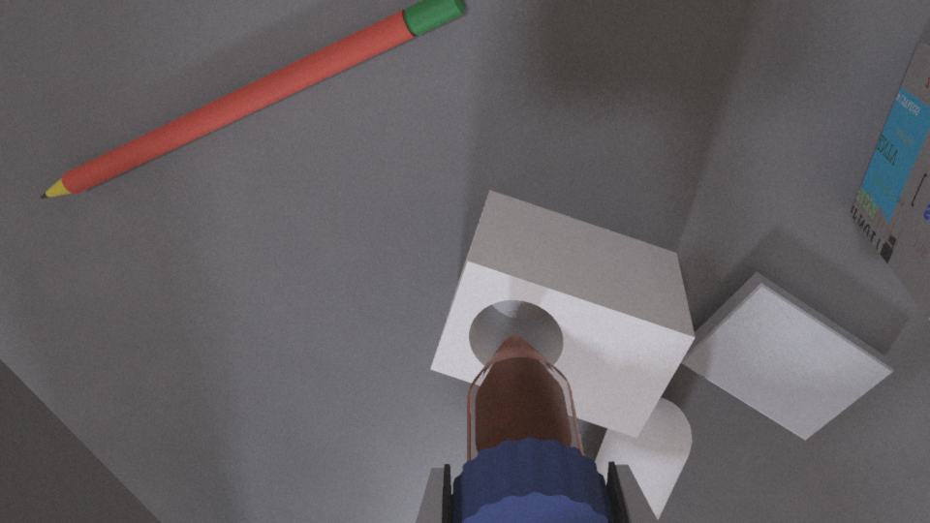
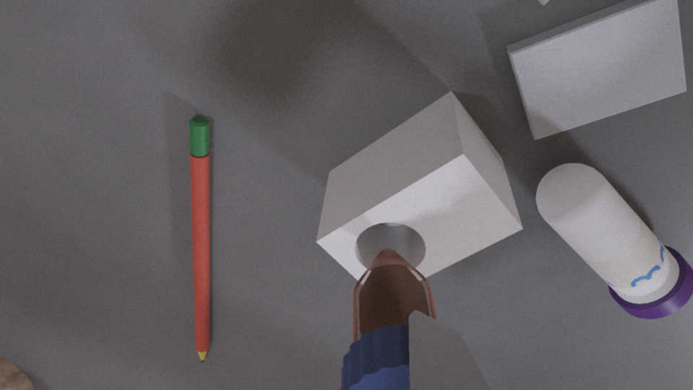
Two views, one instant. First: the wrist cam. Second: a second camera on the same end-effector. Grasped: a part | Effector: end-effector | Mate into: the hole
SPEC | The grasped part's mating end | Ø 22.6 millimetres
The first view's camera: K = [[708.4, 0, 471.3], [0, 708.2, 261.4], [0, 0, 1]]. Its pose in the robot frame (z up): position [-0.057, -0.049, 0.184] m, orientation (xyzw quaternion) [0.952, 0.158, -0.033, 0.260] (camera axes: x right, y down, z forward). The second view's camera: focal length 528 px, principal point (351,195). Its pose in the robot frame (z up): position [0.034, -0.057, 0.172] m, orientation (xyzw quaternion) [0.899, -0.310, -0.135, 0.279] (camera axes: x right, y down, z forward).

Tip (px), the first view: (514,344)
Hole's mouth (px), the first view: (515,340)
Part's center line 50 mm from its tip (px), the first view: (529,507)
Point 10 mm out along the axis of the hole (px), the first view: (511,365)
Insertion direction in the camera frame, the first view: [0.15, -0.48, 0.86]
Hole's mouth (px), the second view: (390,249)
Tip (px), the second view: (387,255)
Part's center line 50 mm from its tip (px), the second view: (400,375)
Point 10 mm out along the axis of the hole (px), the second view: (389,271)
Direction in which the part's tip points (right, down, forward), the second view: [0.00, -0.48, 0.88]
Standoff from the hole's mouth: 3 mm
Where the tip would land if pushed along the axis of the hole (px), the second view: (387,248)
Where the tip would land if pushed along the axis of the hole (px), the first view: (515,337)
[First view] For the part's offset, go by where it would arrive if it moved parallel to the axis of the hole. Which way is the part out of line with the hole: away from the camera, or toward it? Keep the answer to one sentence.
It is out of line toward the camera.
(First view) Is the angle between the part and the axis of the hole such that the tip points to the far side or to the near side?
Far side
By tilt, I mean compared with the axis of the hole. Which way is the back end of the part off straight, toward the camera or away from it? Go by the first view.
Toward the camera, by 1.7°.
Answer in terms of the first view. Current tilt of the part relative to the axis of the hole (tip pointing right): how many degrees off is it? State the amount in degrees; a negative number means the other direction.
-8.3
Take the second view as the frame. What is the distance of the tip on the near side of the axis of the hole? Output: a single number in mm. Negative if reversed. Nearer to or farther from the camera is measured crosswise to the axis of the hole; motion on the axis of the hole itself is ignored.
0
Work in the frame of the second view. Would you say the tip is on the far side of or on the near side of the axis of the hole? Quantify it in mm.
0 mm
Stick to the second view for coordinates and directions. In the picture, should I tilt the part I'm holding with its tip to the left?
No
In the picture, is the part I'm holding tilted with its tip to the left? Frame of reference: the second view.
Yes
